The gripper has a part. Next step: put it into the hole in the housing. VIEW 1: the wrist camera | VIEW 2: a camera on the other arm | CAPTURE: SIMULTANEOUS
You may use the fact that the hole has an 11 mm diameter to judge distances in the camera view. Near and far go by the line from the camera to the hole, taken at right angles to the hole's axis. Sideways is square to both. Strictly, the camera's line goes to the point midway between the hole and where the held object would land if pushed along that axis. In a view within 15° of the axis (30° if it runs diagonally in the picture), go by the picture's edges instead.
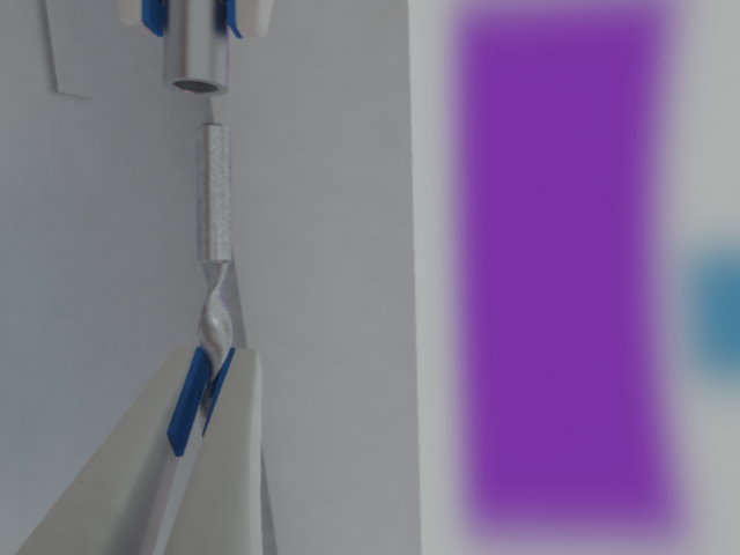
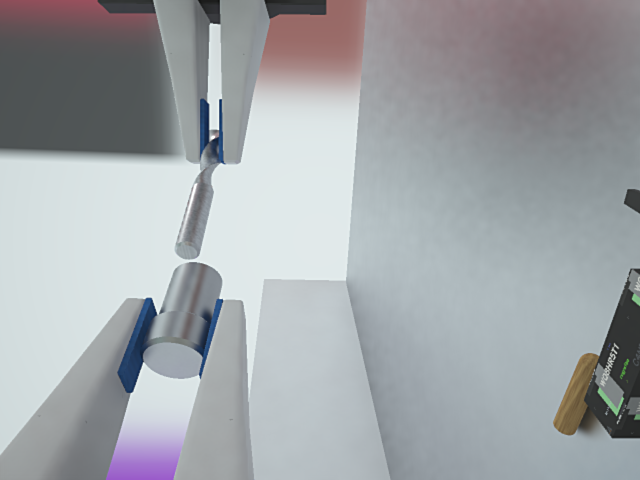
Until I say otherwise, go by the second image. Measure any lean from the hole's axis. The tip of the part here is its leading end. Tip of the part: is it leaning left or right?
Right.
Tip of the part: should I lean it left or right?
Left.
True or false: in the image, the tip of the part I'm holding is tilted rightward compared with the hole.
True
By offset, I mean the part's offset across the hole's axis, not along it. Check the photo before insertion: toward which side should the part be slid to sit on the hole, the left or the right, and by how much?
The right, 6 mm
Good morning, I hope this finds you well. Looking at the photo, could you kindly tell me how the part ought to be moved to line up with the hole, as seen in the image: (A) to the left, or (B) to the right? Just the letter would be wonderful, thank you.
B
